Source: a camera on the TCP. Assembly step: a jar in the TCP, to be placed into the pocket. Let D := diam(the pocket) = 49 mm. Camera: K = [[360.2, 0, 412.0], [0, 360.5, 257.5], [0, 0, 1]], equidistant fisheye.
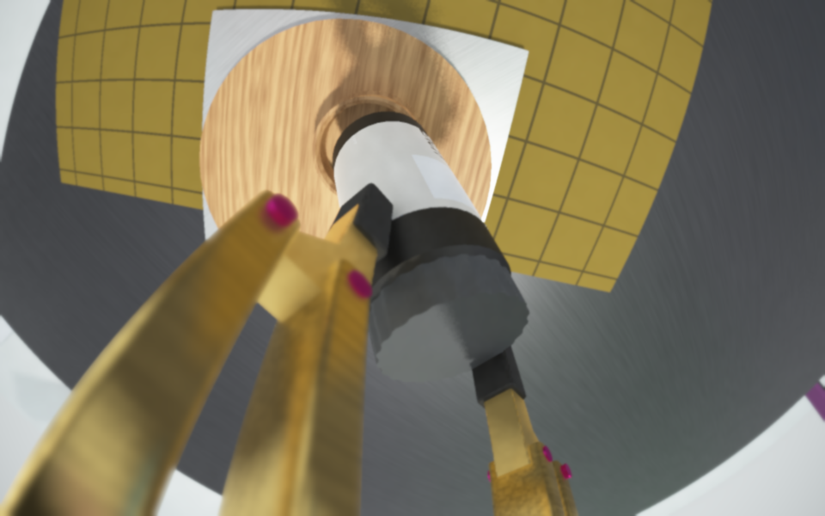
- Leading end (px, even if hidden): [381, 155]
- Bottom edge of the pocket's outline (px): [369, 198]
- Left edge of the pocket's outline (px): [319, 154]
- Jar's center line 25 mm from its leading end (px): [393, 185]
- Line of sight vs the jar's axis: 31°
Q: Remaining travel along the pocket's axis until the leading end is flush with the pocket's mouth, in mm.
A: Can't tell exactly from nearly end-on: about 11 to 31 mm. A side view would help.
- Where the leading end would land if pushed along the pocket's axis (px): [384, 147]
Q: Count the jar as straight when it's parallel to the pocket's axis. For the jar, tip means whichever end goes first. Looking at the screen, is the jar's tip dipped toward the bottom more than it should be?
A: No
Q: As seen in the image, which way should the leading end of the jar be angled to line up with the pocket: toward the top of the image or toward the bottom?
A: bottom
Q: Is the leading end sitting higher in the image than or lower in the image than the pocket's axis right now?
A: Higher
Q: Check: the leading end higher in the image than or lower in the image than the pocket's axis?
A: Higher
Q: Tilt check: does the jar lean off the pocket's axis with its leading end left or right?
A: Left
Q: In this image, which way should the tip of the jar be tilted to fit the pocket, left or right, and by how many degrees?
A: Right, 15 degrees
